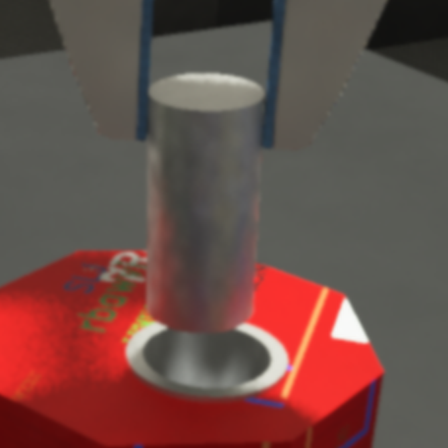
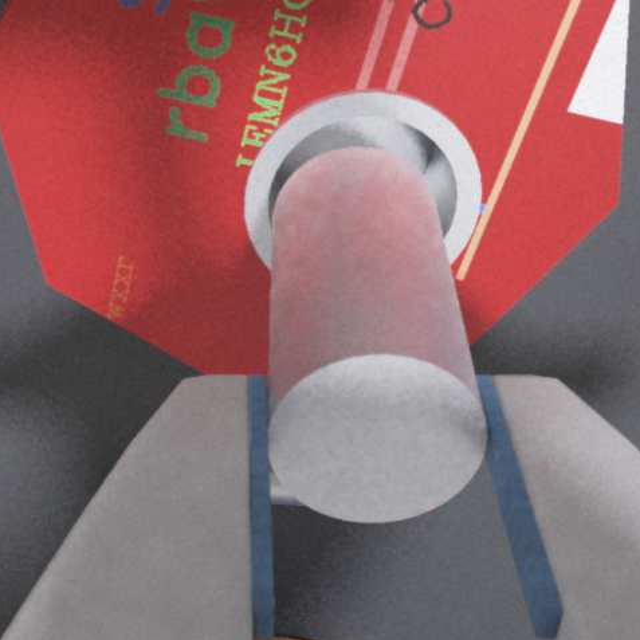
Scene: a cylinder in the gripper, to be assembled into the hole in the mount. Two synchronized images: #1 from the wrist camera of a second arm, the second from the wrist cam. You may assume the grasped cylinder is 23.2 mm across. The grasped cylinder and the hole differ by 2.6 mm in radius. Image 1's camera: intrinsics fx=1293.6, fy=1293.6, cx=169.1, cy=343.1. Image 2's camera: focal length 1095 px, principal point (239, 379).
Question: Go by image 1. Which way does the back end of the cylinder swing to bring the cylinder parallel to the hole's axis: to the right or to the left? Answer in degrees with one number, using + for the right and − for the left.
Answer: +2

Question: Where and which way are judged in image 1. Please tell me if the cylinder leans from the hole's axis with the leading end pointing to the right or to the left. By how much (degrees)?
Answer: 2° right

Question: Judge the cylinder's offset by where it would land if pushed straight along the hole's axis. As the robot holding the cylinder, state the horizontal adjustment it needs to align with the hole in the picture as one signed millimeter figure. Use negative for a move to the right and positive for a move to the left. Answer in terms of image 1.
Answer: -2.3 mm

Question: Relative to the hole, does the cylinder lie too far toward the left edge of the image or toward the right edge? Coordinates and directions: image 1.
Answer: It lies too far toward the left edge.

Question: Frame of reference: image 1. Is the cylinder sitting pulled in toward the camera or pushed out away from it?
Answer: Pushed out away from the camera, 2.5 mm.

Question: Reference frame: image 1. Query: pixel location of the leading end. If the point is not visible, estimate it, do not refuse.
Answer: (199, 307)

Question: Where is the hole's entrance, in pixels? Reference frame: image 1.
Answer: (207, 354)

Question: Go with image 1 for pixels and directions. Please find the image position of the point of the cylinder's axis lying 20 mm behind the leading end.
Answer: (202, 223)

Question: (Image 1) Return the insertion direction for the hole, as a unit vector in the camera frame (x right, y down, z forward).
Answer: [-0.05, 0.87, 0.49]

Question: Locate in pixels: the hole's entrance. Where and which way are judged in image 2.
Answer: (362, 205)

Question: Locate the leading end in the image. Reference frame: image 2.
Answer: (354, 222)

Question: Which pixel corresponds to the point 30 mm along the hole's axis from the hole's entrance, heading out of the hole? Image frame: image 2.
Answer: (383, 316)

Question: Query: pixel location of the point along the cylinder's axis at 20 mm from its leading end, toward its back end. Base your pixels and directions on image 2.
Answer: (361, 299)

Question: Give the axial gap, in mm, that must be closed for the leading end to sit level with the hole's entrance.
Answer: 10.0 mm

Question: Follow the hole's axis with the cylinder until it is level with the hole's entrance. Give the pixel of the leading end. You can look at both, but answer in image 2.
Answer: (348, 190)

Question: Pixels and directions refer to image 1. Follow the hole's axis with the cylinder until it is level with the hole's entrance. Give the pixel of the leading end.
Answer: (197, 347)

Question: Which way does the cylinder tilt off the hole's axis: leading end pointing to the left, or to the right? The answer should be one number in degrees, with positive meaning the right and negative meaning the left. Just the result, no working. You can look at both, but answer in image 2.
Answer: +2

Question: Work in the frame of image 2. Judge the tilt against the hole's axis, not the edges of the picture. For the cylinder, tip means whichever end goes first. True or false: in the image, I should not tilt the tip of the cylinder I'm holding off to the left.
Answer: False
